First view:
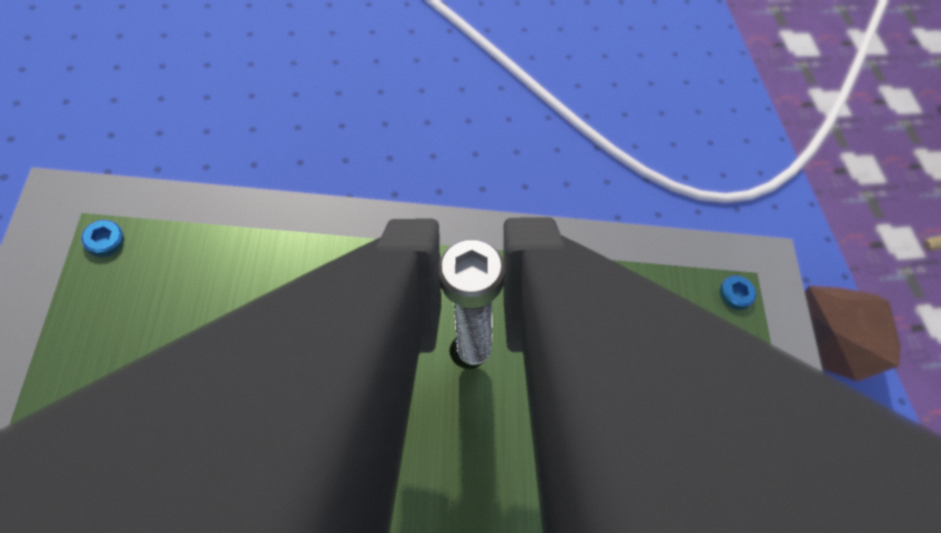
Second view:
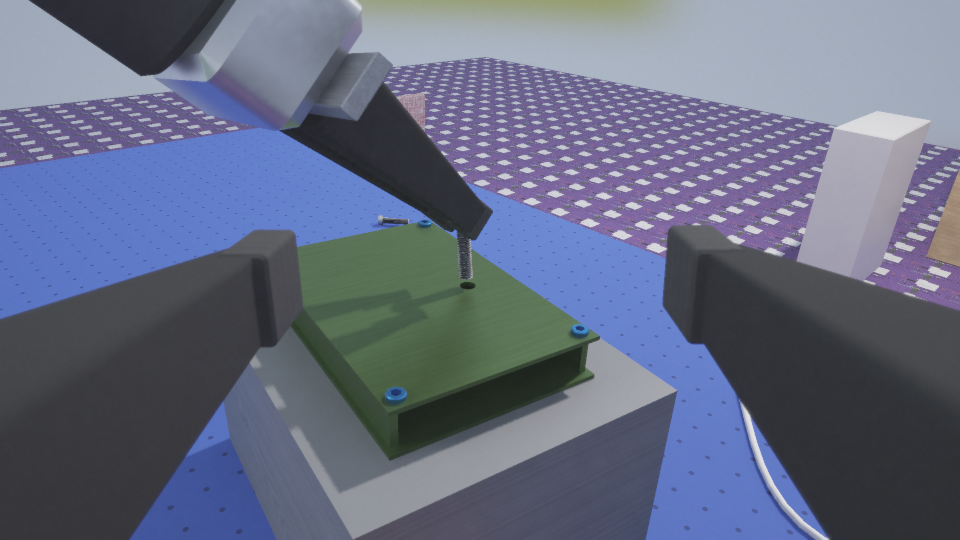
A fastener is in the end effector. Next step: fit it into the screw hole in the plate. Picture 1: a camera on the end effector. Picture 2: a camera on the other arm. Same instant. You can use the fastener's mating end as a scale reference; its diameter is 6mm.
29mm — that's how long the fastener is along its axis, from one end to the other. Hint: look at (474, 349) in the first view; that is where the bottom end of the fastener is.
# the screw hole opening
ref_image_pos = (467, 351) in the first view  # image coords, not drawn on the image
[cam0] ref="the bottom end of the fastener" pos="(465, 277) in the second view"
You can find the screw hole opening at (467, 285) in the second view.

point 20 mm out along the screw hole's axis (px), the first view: (484, 301)
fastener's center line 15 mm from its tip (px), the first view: (473, 310)
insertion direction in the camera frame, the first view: [-0.13, 0.49, 0.86]
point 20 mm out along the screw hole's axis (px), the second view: (469, 242)
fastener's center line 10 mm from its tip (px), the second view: (464, 255)
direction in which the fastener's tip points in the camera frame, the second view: [0.05, 0.94, 0.33]
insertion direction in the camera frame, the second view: [-0.04, 0.89, 0.45]
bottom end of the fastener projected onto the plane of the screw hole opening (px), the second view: (465, 287)
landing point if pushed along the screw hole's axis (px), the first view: (471, 359)

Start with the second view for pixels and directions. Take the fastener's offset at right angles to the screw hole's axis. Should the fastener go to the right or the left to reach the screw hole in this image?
The right

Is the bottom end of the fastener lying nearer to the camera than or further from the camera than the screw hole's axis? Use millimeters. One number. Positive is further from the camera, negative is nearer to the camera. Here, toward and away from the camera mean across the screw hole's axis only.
-1

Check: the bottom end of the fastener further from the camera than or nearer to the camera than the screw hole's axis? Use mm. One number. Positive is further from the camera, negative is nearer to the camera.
-1

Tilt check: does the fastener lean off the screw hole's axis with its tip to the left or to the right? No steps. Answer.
right

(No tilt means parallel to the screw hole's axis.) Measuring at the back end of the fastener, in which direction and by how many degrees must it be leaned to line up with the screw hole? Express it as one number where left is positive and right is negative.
-5°

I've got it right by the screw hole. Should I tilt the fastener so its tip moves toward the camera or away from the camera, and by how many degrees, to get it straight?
Tip away from the camera, 7°

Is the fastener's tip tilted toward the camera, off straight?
Yes.
